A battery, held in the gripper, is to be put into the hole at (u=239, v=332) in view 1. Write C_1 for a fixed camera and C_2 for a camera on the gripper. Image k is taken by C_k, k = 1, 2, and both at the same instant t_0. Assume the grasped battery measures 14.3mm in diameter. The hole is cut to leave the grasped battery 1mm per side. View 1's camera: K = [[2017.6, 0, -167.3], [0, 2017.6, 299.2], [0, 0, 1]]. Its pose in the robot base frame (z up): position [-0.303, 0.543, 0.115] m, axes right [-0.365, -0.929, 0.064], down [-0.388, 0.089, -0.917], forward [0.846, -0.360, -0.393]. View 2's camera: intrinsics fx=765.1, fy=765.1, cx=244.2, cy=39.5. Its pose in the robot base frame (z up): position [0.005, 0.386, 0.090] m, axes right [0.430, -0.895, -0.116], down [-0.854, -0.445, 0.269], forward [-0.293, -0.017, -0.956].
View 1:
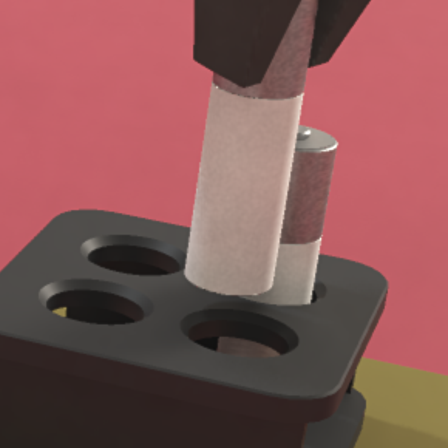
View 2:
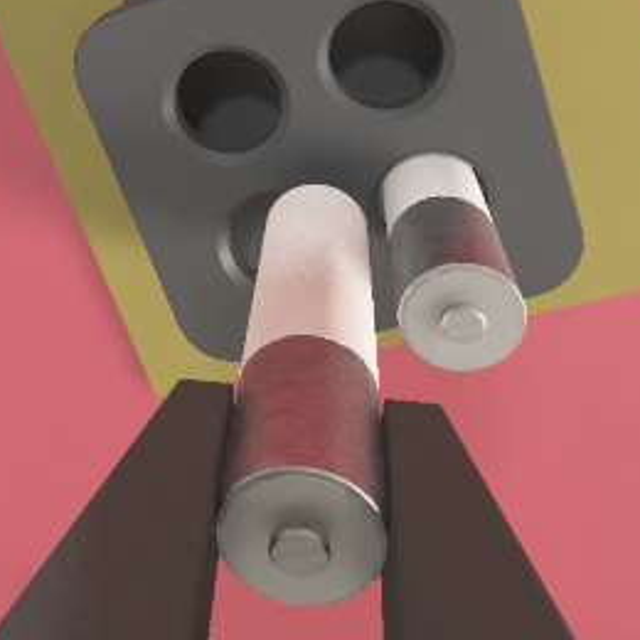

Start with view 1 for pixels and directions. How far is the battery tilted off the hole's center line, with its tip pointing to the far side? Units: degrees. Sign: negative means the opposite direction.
0

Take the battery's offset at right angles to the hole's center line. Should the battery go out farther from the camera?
No

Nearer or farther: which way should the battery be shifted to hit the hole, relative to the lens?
Nearer

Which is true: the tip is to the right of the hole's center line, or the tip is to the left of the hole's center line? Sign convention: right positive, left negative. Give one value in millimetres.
-3.0

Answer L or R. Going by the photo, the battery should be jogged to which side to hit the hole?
R
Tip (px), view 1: [228, 280]
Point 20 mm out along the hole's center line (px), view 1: [257, 216]
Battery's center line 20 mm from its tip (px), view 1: [245, 165]
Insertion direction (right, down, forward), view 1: [-0.06, 0.92, 0.39]
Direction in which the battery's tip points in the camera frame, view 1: [-0.06, 0.92, 0.39]
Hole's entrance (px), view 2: [279, 247]
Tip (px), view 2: [316, 228]
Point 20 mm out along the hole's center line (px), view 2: [267, 330]
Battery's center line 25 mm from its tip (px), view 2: [310, 341]
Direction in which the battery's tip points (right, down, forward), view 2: [0.12, -0.27, 0.96]
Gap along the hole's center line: 5.4 mm
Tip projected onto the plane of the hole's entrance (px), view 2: [317, 210]
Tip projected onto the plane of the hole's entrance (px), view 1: [223, 310]
